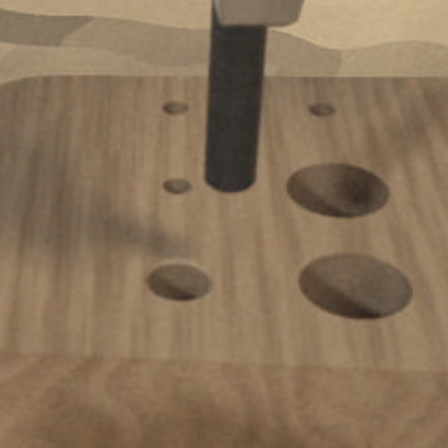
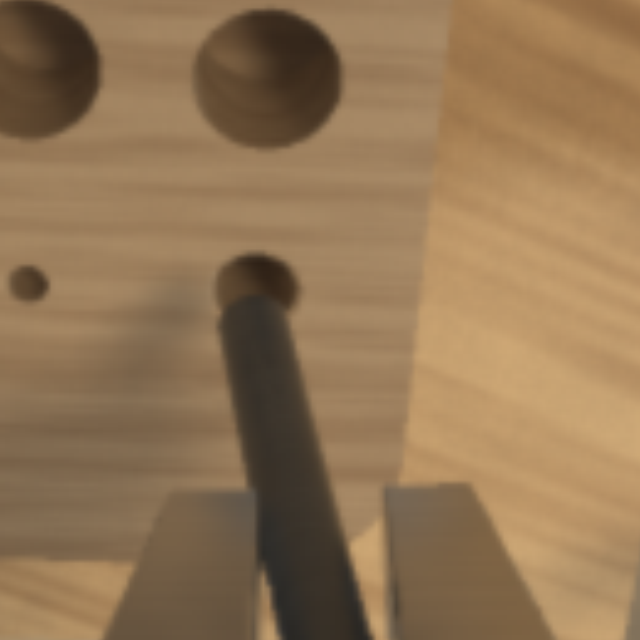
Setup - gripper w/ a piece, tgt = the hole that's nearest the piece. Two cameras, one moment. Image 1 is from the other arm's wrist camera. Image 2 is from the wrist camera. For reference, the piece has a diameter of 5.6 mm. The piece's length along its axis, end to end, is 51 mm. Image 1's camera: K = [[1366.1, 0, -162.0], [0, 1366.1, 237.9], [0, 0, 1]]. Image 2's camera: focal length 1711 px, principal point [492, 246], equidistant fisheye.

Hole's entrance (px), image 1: [178, 279]
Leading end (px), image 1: [229, 180]
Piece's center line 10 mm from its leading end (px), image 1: [233, 108]
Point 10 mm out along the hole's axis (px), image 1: [183, 209]
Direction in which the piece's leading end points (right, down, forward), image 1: [0.14, 0.74, 0.66]
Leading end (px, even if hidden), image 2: [252, 322]
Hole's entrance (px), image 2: [254, 293]
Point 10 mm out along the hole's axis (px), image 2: [256, 351]
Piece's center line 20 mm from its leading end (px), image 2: [286, 473]
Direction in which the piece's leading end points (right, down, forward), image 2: [-0.23, -0.48, 0.85]
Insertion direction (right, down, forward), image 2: [-0.13, -0.45, 0.88]
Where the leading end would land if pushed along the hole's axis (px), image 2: [251, 242]
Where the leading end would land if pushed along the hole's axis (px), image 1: [221, 277]
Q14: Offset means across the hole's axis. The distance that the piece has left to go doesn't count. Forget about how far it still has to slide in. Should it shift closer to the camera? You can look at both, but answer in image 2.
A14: No
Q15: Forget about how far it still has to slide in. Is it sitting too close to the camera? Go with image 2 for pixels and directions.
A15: Yes
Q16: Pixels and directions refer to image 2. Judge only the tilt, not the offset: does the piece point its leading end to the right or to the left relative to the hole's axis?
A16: Left
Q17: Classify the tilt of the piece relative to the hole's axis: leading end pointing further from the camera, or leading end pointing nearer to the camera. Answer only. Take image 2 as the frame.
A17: Nearer
